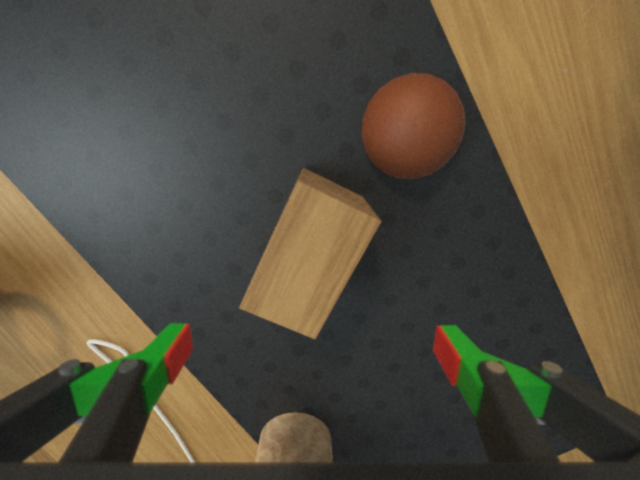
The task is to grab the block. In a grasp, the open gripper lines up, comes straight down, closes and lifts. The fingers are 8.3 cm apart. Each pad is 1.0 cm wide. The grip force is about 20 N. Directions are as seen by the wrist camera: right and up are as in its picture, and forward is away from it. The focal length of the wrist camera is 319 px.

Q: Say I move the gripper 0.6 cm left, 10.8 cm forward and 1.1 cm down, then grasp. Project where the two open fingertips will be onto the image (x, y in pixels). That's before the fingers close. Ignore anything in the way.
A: [246, 305] and [368, 306]

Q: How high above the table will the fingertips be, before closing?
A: 3.7 cm

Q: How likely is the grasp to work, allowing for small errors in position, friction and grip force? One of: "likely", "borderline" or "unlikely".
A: unlikely

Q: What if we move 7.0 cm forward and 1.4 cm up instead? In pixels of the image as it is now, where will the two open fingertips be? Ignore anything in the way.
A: [241, 274] and [390, 275]

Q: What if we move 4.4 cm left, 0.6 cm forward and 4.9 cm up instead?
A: [75, 193] and [307, 196]

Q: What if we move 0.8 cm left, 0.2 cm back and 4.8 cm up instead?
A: [167, 194] and [414, 197]

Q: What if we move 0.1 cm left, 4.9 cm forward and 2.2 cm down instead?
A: [230, 351] and [398, 352]

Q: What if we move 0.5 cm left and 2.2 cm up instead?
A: [178, 271] and [421, 273]

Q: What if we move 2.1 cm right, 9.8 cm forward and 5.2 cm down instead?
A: [285, 371] and [412, 372]

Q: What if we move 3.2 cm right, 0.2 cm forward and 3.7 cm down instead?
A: [286, 442] and [524, 442]

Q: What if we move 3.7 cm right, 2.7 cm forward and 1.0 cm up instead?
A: [304, 293] and [499, 295]
